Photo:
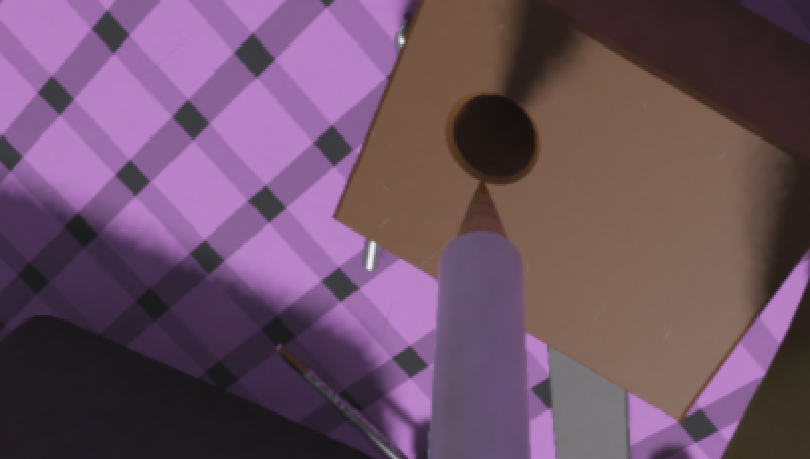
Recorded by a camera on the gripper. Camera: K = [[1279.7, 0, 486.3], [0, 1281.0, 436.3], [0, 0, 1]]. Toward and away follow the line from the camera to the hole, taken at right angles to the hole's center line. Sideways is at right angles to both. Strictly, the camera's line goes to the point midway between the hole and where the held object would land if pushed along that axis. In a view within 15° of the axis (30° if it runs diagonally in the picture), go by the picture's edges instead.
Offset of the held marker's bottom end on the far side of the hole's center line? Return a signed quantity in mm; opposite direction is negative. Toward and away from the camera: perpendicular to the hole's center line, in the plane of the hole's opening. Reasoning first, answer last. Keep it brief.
Leading end at [481, 184], hole at [492, 138]
Gap along the axis ≈ 7.4 mm
Pushed straight in, it lands at [494, 168]
Its miss has a component of 21.7 px away from the camera
Scale that way ≈ 4.62 px/mm
Offset = 21.7 / 4.62 = 4.7 mm
So: 4.7
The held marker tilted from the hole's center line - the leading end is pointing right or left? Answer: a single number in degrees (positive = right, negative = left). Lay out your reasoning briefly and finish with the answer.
Leading end at [481, 184]
50 mm back along its center line: [480, 333]
If it were straight, that would be at [377, 319]
The difference has a component of 88.9 px right
At about 6.42 px/mm, that's 88.9 / 6.42 = 13.8 mm
Its rear end leans asin(13.8 / 50) = 16° that way, so its leading end points left
So: -16
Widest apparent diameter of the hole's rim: 89 px
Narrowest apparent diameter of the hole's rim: 77 px
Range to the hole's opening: 24.7 cm
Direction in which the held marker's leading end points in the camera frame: [0.00, -0.62, 0.79]
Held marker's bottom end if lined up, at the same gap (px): [479, 154]
